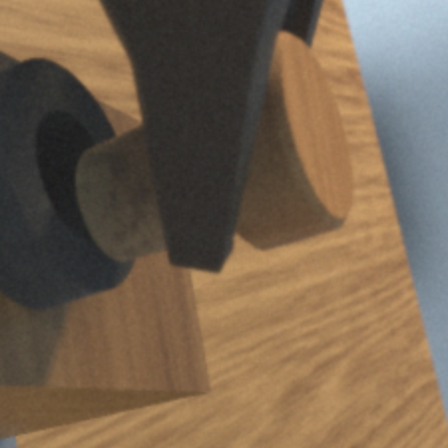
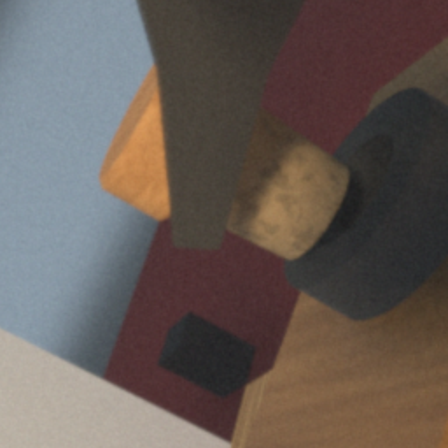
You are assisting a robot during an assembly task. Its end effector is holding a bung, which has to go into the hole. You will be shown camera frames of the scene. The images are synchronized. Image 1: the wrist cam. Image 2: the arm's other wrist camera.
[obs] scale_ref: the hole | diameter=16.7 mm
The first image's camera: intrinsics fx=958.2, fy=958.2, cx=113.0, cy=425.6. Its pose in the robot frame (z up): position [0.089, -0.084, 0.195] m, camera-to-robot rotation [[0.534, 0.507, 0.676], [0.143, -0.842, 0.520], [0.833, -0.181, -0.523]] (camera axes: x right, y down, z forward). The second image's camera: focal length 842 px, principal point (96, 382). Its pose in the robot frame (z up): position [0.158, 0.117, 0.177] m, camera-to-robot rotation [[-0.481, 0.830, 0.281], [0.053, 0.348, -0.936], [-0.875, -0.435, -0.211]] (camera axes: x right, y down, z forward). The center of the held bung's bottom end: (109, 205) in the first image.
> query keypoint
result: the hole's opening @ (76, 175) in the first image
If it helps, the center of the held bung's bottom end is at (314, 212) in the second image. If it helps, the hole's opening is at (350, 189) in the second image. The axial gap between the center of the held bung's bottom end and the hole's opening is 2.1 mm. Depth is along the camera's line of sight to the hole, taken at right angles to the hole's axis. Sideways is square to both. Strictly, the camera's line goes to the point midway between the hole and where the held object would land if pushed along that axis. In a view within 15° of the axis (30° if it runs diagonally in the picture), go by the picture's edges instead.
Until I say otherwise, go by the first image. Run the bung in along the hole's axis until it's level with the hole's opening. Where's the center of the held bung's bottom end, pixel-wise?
(95, 210)
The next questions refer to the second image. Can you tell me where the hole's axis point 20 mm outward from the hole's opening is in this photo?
(225, 114)
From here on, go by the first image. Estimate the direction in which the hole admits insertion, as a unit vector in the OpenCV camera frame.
[-0.83, 0.18, 0.52]
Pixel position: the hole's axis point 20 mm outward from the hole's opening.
(218, 120)
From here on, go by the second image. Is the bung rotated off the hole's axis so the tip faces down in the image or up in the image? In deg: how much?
0°
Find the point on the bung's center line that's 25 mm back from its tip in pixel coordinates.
(157, 120)
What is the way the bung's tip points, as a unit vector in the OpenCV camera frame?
[0.88, 0.44, 0.21]
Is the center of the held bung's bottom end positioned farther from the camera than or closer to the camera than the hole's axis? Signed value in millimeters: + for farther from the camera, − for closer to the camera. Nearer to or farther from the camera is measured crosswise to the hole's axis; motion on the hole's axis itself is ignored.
+1
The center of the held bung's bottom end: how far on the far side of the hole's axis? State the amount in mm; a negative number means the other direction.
+1
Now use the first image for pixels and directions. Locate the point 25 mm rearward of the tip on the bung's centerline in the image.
(293, 138)
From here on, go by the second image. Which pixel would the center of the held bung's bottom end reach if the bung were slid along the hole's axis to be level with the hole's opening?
(326, 219)
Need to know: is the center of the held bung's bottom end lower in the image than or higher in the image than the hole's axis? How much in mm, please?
Lower, 5 mm
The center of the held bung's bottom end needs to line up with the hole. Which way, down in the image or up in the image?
Up
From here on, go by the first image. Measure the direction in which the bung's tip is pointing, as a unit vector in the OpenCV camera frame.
[-0.83, 0.18, 0.52]
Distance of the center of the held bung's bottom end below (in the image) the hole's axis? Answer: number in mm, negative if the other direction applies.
+5
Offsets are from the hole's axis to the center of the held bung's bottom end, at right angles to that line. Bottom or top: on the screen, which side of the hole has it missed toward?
bottom
